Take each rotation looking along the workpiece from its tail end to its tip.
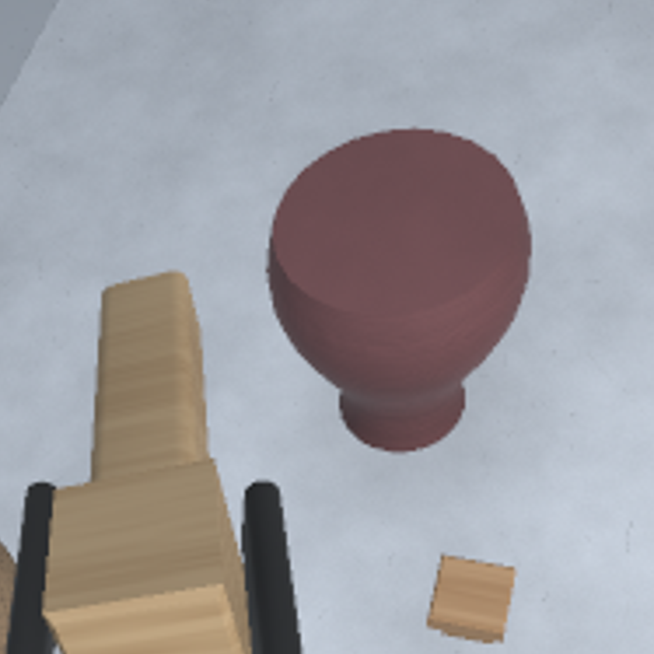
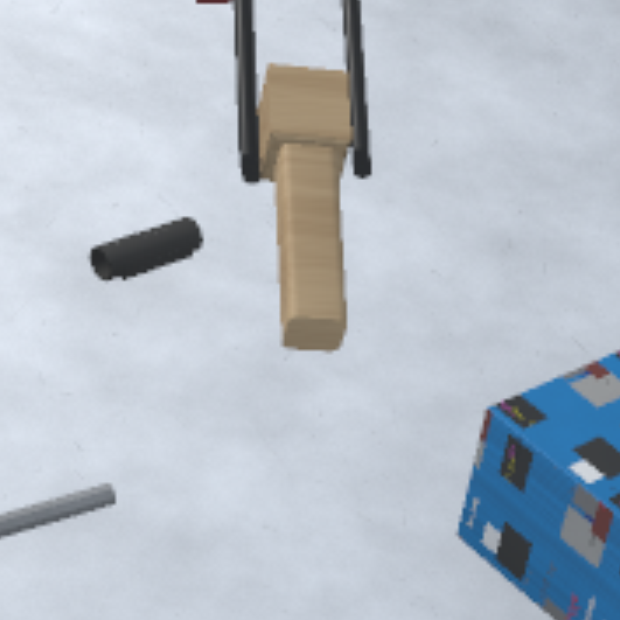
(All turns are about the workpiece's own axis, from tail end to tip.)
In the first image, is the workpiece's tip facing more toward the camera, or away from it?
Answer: Away

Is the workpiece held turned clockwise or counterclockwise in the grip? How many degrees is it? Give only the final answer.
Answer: Counterclockwise, 13.6°

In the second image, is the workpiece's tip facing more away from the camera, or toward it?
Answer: Toward

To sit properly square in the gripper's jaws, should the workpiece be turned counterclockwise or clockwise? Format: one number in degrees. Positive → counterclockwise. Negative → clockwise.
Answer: -13.6
